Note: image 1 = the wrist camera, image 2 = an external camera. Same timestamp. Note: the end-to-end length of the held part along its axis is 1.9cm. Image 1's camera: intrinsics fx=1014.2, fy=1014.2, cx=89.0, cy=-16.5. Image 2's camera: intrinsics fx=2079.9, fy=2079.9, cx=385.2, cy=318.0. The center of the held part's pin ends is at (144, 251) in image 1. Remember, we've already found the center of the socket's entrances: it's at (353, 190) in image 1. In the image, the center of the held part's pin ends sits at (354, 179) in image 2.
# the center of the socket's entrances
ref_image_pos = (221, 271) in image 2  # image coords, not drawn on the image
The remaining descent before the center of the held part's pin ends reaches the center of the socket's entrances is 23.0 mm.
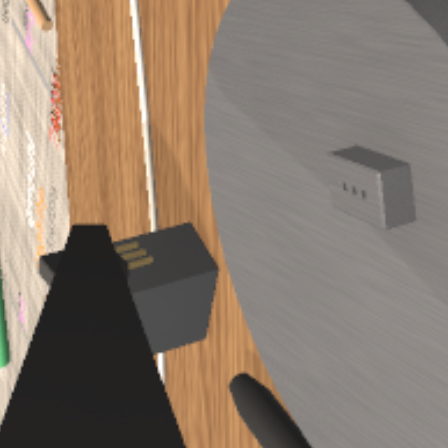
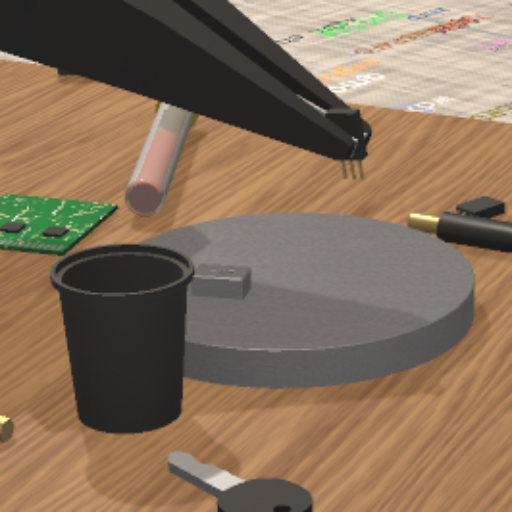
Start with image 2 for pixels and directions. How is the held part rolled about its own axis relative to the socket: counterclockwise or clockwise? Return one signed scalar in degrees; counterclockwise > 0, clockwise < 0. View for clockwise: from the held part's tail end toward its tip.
-17
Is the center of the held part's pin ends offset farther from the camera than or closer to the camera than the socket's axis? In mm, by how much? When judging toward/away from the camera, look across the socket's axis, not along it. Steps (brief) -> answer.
Image 2: tip at (354, 179), socket at (221, 271)
Image 1: tip at (144, 251), socket at (353, 190)
Let g be the gap along the axis, d the offset away from image 2's camera, and s the offset to the right in image 2
s ≈ 35.8 mm
In image 2 it looks 23.2 mm out along the axis: 0.93 g + 0.36 d - 0.01 s = 23.2
In image 1 it looks 0.9 mm across the axis (down is positive): 0.99 d - 0.15 s = 0.9
Solving: g = 22.9 mm, d = 6.3 mm
Answer: 6.3 mm farther
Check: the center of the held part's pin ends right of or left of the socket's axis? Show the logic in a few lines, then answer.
Tip at (354, 179), socket at (221, 271)
Gap along the axis ≈ 23.0 mm
Pushed straight in, it lands at (354, 260)
Its miss has a component of 133.8 px right
Scale that way ≈ 3.74 px/mm
Offset = 133.8 / 3.74 = 35.8 mm
Answer: Right
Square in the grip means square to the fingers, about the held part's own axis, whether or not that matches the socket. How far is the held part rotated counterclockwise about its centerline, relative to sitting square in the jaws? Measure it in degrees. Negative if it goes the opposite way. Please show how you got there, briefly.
Across its tip, its midline runs from (344, 178) to (363, 179)
Square in the fingers, that would run from (344, 178) to (363, 179)
So it's rolled about 0°
Answer: 0
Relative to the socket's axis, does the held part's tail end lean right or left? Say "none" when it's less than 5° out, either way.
Left
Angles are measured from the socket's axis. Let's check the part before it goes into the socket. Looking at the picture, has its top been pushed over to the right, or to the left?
Left
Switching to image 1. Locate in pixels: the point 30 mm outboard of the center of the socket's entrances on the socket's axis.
(178, 237)
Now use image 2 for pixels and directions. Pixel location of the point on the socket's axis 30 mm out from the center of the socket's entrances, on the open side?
(217, 163)
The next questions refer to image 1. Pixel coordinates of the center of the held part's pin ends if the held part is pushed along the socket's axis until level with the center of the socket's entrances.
(257, 221)
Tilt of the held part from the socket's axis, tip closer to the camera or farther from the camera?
Farther
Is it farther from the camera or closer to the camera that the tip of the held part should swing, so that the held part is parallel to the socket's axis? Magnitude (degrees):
9° closer
